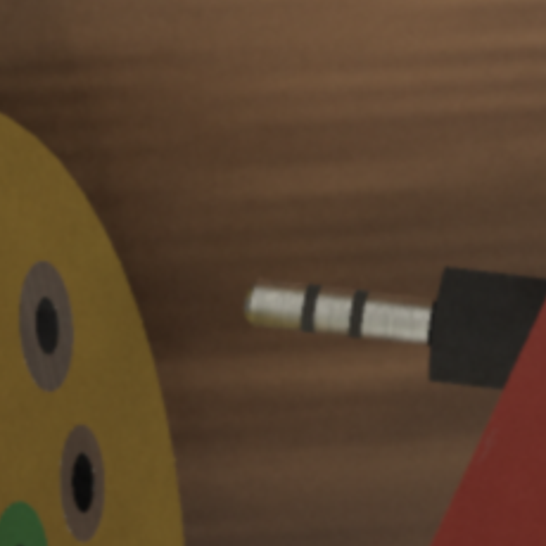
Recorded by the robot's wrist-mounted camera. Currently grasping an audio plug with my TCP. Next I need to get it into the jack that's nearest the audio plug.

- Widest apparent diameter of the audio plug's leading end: 34 px
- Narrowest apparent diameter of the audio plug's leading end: 7 px
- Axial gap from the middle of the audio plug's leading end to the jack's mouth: 15.0 mm
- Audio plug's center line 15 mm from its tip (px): (451, 325)
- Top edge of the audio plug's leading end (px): (251, 284)
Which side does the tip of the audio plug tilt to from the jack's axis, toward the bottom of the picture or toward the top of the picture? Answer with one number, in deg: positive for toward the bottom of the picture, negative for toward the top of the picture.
-14
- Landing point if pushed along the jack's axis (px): (46, 325)
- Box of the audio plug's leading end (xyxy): [244, 284, 253, 317]
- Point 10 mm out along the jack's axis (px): (181, 309)
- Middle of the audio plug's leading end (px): (249, 300)
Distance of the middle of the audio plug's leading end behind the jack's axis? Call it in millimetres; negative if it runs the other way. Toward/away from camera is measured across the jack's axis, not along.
0.0
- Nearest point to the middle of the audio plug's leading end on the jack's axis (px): (249, 301)
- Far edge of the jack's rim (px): (58, 324)
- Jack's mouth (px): (46, 325)
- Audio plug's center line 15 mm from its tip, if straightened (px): (450, 276)
